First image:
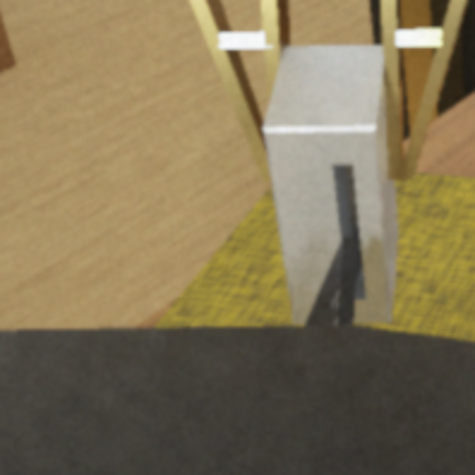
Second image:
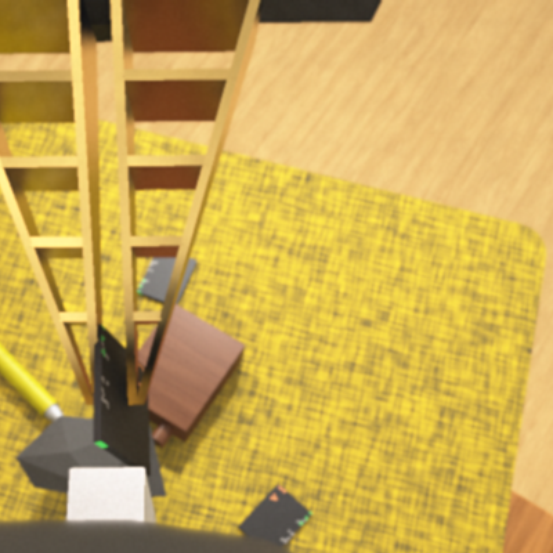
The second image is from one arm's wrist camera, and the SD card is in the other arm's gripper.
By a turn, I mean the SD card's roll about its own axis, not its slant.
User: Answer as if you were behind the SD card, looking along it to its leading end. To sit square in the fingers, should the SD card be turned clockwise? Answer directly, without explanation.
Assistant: no
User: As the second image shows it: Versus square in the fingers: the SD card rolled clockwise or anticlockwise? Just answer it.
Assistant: anticlockwise
